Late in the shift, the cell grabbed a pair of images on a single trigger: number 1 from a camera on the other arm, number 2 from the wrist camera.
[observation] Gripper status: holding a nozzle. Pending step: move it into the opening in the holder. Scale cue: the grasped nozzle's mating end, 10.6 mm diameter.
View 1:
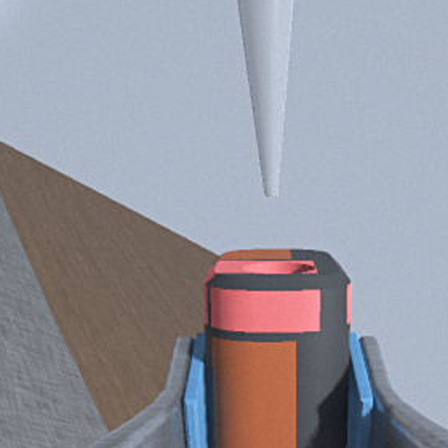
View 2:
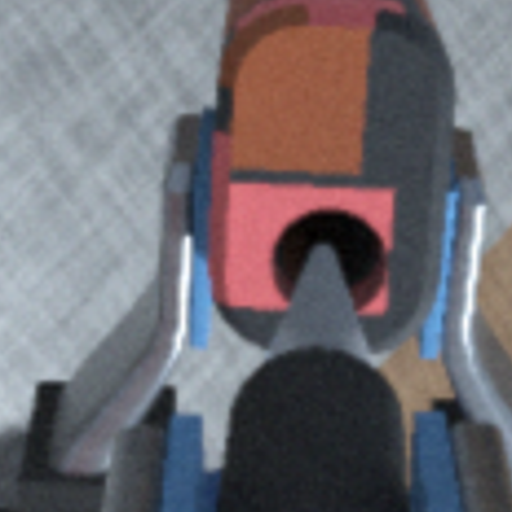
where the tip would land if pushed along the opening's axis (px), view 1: [271, 263]
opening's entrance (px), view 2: [329, 264]
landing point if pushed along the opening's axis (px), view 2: [320, 220]
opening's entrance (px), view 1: [278, 267]
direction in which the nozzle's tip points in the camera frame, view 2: [0.01, -0.38, 0.93]
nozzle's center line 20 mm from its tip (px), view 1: [267, 73]
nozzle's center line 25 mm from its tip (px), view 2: [319, 352]
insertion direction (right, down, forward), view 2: [-0.02, -0.38, 0.92]

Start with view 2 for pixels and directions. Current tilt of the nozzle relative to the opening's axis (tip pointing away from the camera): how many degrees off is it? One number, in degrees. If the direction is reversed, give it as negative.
+1
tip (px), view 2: [322, 255]
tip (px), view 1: [271, 196]

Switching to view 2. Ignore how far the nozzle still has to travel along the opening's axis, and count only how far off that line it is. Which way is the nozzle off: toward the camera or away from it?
Toward the camera, 4.6 mm.

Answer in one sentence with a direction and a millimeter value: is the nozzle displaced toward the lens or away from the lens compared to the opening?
It is displaced 4.6 mm toward the lens.
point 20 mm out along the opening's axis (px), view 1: [279, 140]
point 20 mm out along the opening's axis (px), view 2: [335, 335]
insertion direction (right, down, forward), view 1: [0.00, 0.97, 0.23]

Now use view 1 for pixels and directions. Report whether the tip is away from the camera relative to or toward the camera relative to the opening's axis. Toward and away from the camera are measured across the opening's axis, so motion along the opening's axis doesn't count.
away

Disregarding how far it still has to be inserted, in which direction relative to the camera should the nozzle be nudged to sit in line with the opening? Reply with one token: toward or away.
toward
